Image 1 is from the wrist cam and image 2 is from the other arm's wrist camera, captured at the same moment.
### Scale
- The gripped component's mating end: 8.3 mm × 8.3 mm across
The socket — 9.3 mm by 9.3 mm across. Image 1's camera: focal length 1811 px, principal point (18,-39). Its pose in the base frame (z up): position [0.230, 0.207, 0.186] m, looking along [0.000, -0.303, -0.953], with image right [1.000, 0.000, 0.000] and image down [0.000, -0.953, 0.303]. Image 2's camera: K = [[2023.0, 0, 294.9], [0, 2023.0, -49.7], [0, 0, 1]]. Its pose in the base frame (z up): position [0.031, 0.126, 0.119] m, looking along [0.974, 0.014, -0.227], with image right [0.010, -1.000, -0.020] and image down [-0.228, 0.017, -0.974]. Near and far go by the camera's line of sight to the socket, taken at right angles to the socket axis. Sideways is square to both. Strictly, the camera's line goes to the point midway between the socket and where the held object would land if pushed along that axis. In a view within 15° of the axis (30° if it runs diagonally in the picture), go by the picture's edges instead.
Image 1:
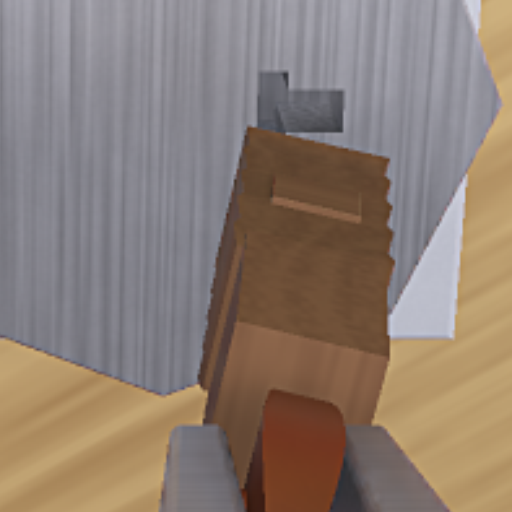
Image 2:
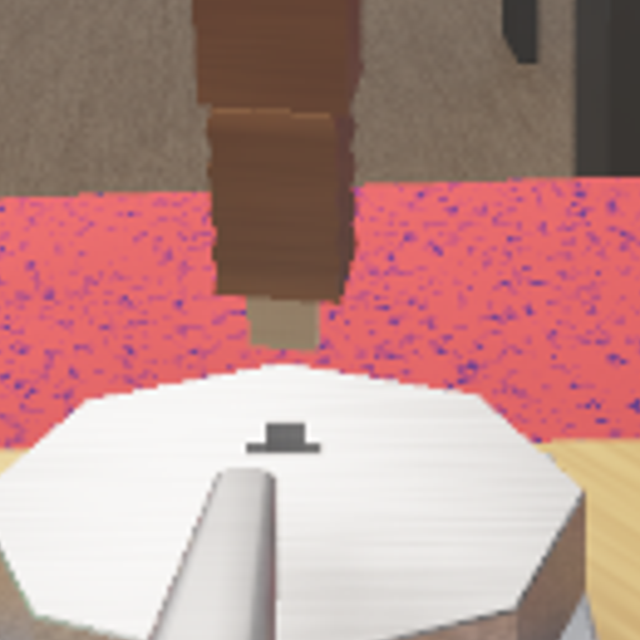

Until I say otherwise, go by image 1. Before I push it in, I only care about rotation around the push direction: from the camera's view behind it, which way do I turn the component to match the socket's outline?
Counterclockwise
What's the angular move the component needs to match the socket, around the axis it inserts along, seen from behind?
10 degrees counterclockwise
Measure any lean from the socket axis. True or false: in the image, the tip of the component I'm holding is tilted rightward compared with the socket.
True
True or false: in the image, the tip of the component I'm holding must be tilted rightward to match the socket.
False
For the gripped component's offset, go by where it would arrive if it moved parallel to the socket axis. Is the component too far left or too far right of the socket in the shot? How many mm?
Left, 2.1 mm
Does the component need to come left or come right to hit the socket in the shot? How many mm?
Right, 2.1 mm
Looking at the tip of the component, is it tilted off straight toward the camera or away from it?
Away
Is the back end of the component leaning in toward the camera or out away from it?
toward
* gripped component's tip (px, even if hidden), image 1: (302,175)
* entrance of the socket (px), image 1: (300,111)
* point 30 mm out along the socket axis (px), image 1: (348,235)
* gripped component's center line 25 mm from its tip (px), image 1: (296,292)
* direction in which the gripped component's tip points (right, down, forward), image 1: [0.17, -0.30, 0.94]
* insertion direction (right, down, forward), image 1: [0.00, -0.30, 0.95]
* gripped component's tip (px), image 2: (288,331)
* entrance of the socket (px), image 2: (285,437)
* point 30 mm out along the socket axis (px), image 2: (279,208)
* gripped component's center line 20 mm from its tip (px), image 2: (284,186)
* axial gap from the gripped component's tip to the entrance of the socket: 15.0 mm
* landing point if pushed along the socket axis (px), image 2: (291,445)
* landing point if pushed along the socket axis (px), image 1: (282,118)
